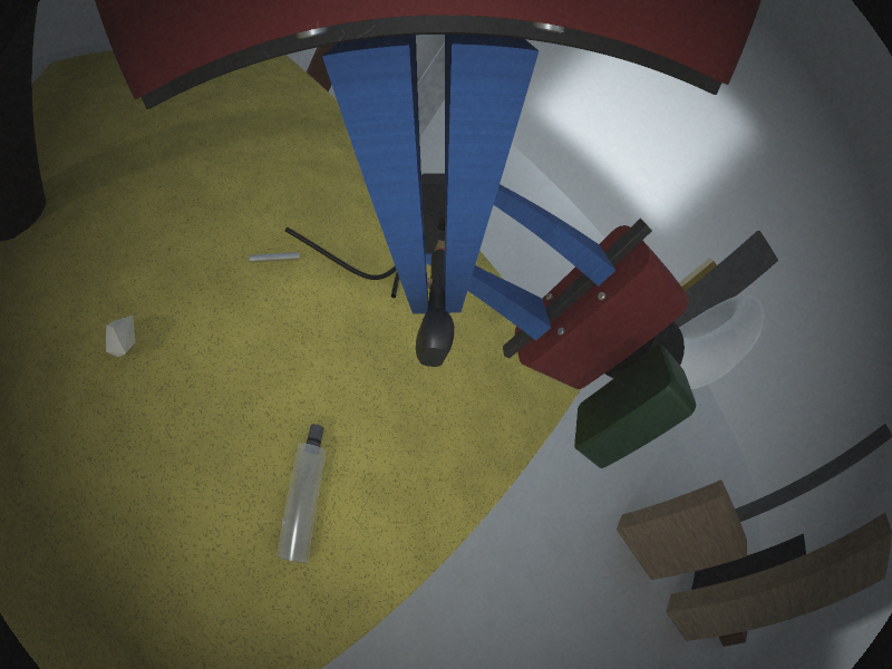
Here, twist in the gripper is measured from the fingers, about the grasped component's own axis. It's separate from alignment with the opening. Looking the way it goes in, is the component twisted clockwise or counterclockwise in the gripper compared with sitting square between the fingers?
It's twisted clockwise in the gripper.
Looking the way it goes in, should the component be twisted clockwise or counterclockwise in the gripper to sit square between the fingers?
It should be twisted counterclockwise in the gripper.
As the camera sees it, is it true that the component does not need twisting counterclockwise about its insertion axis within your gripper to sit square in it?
No
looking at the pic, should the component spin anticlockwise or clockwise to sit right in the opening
clockwise
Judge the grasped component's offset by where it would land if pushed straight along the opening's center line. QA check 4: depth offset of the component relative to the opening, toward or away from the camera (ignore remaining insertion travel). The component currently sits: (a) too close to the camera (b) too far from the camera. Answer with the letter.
b
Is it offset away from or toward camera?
Away
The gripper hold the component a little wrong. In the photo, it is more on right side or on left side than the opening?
Left side
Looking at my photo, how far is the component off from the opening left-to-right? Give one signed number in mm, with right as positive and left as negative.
-2.0 mm
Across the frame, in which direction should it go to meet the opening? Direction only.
right
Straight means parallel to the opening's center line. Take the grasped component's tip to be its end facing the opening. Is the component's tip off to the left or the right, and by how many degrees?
The right, 4°
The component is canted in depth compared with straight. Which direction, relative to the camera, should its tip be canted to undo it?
Away from the camera
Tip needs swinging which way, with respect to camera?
Away from the camera.
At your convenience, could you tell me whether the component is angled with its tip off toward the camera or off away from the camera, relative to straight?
Toward
